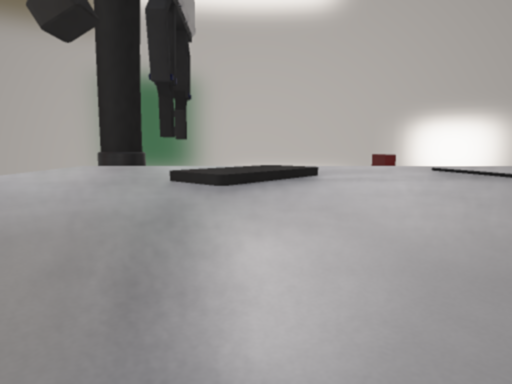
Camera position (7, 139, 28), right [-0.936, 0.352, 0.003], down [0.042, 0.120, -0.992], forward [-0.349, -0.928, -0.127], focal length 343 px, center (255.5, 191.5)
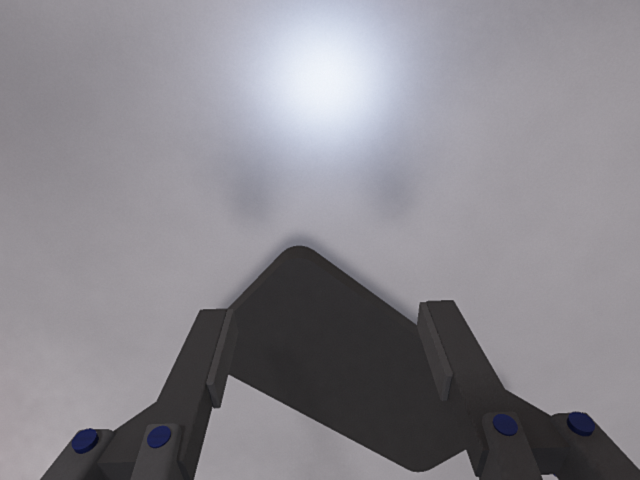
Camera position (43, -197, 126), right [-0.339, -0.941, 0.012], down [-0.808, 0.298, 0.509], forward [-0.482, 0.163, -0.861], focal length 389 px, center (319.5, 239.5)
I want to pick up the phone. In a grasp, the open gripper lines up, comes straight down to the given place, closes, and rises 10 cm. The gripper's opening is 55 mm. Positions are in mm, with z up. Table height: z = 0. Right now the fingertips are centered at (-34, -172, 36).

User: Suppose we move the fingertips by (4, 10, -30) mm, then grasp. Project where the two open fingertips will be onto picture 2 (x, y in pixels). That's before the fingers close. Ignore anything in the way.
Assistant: (222, 263) and (370, 258)

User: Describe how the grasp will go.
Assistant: It slips out as the fingers close.

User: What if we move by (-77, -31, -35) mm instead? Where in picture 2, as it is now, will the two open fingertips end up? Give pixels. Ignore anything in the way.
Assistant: (383, 367) and (502, 363)

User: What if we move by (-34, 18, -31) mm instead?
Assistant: (245, 339) and (376, 334)

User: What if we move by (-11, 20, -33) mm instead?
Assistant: (217, 295) and (355, 289)

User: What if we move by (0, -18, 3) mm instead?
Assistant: (289, 310) and (479, 303)

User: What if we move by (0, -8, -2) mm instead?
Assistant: (260, 308) and (441, 301)

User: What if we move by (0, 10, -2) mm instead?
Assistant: (208, 325) and (385, 318)
